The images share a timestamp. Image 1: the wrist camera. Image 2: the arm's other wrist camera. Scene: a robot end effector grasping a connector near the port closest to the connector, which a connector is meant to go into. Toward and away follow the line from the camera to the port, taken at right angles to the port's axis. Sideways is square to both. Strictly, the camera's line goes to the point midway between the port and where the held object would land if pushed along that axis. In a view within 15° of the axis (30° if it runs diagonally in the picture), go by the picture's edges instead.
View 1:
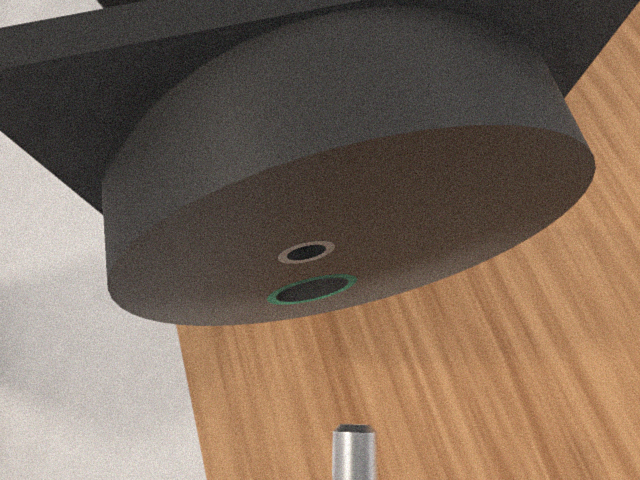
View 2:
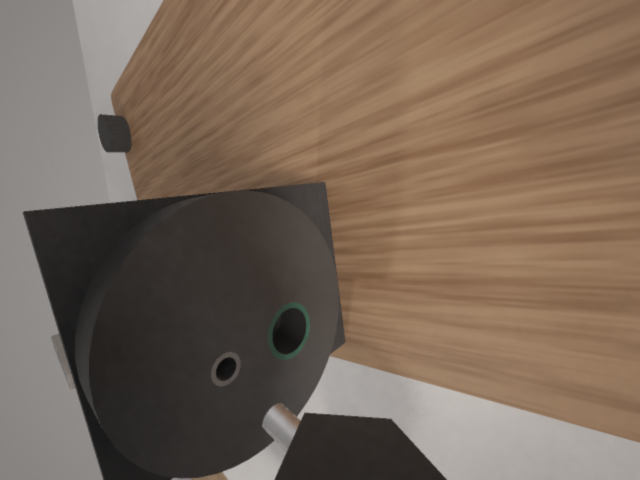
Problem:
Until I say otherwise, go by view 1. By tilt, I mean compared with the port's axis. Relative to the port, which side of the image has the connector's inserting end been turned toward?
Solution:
Right
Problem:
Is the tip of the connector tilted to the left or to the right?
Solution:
The tip is tilted to the right.
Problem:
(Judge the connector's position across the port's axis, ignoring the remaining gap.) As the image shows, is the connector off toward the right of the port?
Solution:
Yes
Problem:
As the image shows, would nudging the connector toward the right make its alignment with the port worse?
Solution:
Yes
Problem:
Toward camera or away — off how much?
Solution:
4.1 mm toward the camera.
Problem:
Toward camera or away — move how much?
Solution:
4.1 mm away from the camera.
